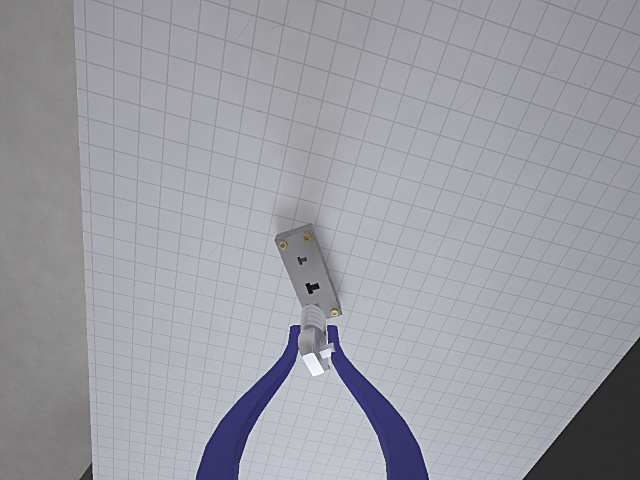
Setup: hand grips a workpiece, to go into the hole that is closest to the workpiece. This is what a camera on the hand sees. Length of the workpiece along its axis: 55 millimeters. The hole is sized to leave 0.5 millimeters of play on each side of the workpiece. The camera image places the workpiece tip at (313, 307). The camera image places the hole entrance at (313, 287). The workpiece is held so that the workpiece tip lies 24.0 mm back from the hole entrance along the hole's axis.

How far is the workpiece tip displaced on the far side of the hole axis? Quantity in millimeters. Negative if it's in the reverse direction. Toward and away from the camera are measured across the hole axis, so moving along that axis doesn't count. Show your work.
Tip at (313, 307), hole at (313, 287)
Gap along the axis ≈ 24.0 mm
Pushed straight in, it lands at (314, 290)
Its miss has a component of 3.3 px further from the camera
Scale that way ≈ 1.09 px/mm
Offset = 3.3 / 1.09 = 3.0 mm
Answer: 3.0
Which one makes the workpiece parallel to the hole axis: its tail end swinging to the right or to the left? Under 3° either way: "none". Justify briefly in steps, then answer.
Tip at (313, 307)
50 mm back along its center line: (313, 357)
If it were straight, that would be at (313, 357)
The difference has a component of 0.0 px to the right
At about 1.81 px/mm, that's 0.0 / 1.81 = 0.0 mm
Its tail end leans asin(0.0 / 50) = 0° that way
Answer: none
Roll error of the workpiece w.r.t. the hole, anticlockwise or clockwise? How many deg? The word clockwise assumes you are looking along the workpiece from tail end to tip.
anticlockwise, 5°
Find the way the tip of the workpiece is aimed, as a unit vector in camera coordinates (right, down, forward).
[0.00, -0.34, 0.94]
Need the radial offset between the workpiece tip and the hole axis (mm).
3.2 mm
